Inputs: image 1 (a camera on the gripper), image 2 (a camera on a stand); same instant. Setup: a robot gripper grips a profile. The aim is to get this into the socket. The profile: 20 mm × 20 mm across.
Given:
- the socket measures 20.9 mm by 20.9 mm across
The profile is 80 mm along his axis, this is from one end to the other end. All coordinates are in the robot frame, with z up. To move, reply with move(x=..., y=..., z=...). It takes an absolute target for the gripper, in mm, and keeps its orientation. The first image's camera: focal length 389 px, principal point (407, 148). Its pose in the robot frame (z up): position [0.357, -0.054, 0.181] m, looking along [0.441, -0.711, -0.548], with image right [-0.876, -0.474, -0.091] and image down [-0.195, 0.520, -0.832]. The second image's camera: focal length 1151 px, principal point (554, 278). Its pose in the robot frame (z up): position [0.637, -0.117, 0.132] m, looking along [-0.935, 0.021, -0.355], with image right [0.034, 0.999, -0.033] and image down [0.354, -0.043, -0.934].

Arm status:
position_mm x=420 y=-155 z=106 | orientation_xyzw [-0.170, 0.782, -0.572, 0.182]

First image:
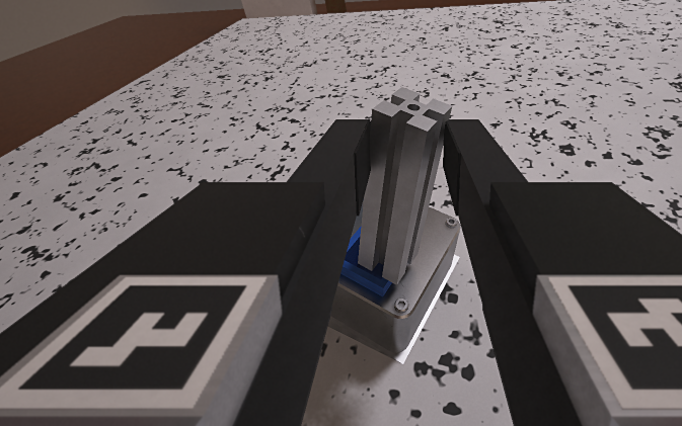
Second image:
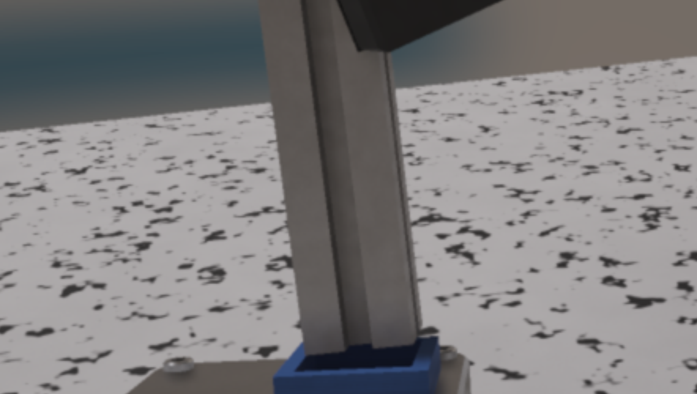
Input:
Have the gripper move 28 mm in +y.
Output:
move(x=420, y=-127, z=106)
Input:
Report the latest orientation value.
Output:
[-0.170, 0.782, -0.572, 0.182]
